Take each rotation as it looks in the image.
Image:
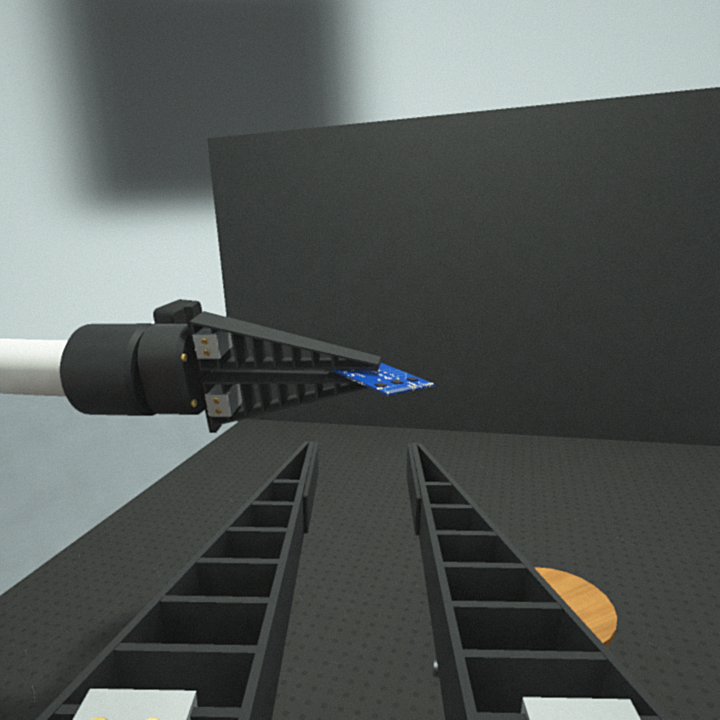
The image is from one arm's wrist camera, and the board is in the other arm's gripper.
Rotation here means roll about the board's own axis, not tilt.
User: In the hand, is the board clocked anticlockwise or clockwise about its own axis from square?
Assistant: clockwise
